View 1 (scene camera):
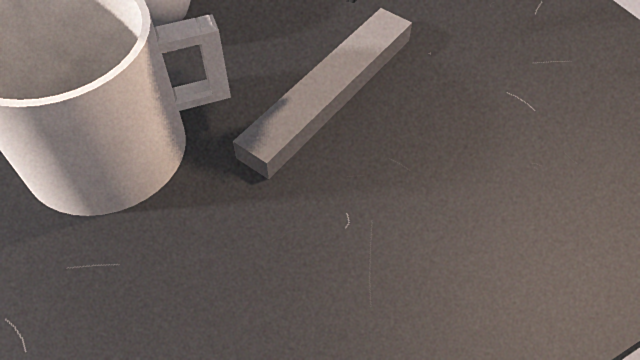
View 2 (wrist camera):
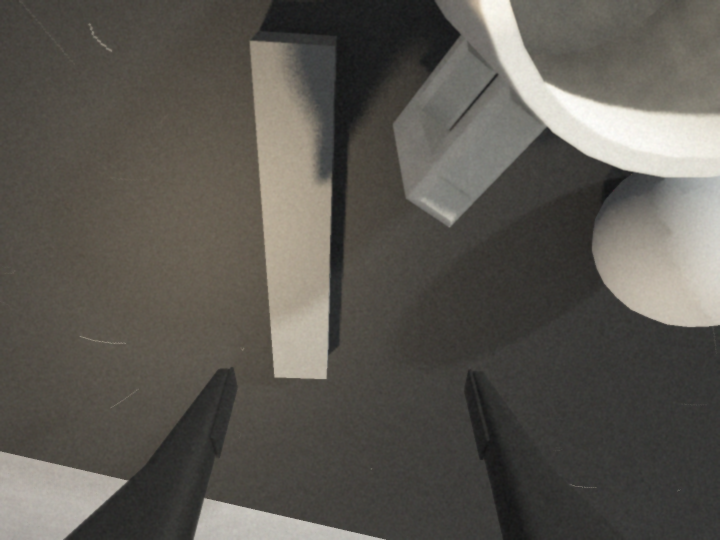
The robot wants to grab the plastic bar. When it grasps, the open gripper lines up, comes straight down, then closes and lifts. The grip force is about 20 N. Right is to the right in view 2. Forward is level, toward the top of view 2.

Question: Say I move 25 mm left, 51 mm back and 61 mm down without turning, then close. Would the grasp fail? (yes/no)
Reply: no

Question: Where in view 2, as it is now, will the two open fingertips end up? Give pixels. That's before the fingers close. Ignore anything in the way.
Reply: (226, 346) and (365, 348)

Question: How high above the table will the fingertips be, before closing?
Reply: 9 mm

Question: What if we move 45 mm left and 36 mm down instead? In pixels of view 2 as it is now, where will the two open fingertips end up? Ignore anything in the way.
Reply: (118, 289) and (304, 292)

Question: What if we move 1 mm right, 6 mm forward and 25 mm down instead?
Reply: (255, 297) and (457, 300)
